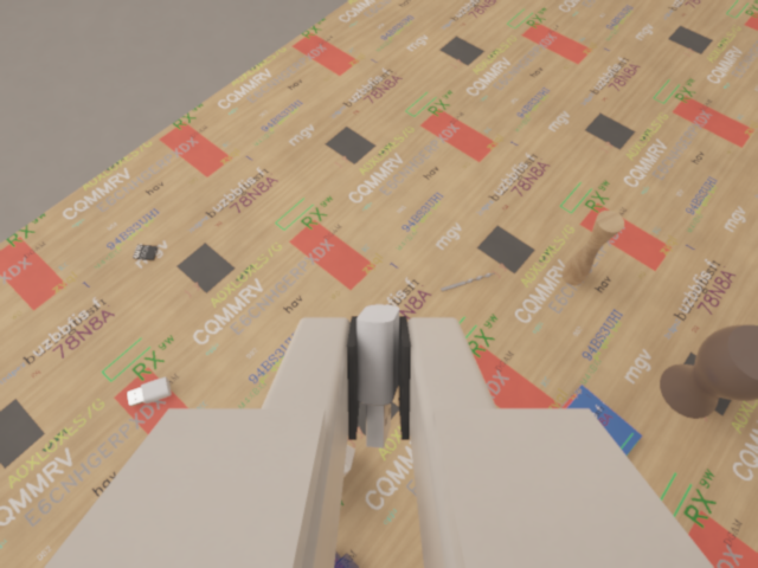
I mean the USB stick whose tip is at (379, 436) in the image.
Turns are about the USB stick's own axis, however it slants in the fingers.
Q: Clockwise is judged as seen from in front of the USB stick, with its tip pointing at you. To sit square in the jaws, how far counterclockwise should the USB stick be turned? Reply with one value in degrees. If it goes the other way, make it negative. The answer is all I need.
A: -10
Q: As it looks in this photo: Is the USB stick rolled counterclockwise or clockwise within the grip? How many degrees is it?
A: Clockwise, 10°
